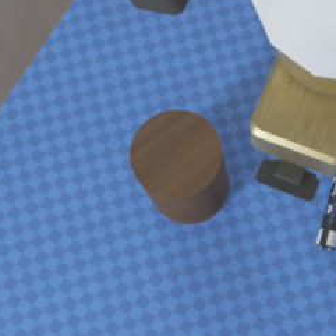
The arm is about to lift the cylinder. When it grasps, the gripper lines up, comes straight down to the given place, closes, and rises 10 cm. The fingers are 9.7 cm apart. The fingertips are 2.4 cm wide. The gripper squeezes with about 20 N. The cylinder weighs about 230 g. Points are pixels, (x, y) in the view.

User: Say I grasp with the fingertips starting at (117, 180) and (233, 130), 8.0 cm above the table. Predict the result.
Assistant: It's held firmly, and lifts cleanly.
